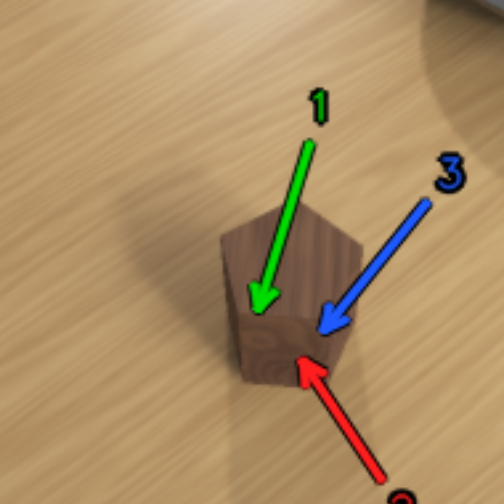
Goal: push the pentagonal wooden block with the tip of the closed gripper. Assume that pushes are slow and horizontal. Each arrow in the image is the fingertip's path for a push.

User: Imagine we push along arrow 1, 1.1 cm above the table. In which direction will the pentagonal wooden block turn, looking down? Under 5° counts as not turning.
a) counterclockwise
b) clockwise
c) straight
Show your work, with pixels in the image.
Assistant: The push goes from (309, 144) to (258, 309).
In the image, it goes mostly down.
The center of mass is at (289, 300). Projected to the push's height, it's at (289, 315).
The push's line passes left of the center of mass.
Pushing down, left of the center of mass, turns it counterclockwise.
Answer: a
